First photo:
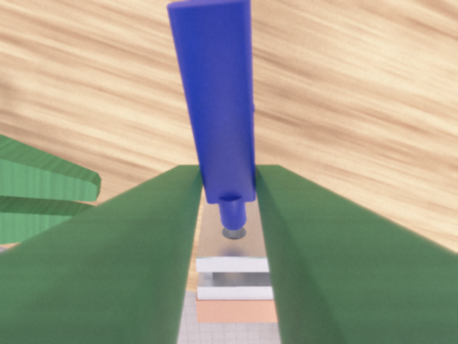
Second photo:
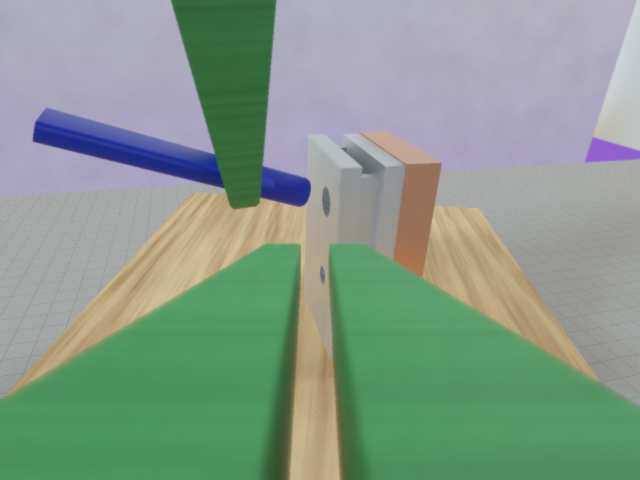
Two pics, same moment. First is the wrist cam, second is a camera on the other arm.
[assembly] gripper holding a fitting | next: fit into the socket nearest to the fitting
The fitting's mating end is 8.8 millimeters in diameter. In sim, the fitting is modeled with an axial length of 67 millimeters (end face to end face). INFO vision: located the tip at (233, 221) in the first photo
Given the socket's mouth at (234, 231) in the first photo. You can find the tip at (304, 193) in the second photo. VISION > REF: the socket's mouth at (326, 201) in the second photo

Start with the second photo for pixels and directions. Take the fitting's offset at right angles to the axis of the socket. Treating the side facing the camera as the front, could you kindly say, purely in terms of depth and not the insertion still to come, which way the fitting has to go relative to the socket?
Toward the back
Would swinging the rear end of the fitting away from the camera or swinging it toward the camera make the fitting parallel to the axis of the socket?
away
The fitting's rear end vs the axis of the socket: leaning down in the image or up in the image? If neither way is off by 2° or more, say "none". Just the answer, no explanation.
up
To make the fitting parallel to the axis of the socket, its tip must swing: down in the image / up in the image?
up
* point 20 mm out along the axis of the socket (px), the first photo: (234, 182)
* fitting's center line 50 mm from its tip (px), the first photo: (218, 85)
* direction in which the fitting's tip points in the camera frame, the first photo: [0.08, 0.73, 0.68]
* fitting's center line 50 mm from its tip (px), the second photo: (120, 145)
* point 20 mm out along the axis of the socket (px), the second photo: (259, 205)
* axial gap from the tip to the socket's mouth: 6.7 mm
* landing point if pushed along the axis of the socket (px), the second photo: (326, 191)
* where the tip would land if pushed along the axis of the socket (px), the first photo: (233, 237)
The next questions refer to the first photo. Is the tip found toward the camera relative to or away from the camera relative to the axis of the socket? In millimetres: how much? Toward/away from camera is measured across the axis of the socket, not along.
toward, 3.1 mm
